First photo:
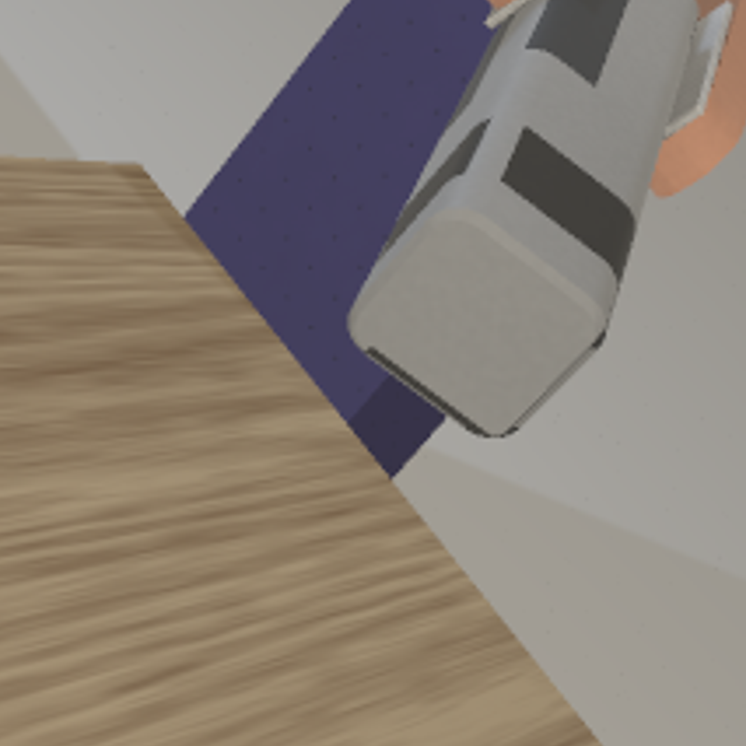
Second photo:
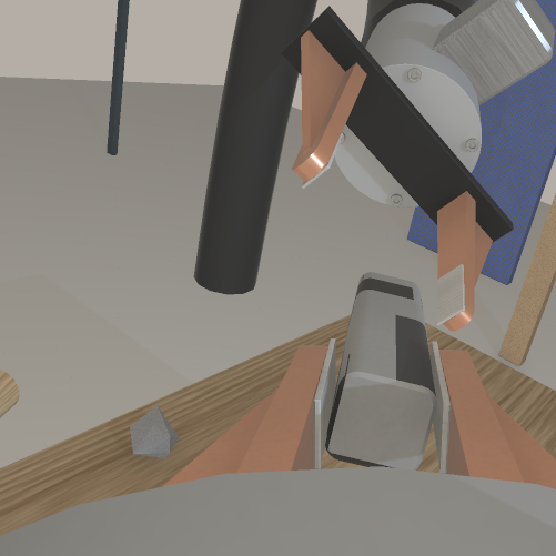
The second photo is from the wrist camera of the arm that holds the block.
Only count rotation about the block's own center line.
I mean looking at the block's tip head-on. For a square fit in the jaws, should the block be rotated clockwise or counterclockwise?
clockwise

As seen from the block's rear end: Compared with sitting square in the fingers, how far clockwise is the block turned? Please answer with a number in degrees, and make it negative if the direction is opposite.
12

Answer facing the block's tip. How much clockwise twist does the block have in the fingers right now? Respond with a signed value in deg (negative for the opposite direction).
-12

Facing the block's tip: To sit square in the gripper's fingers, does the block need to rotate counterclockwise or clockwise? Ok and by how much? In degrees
12° clockwise
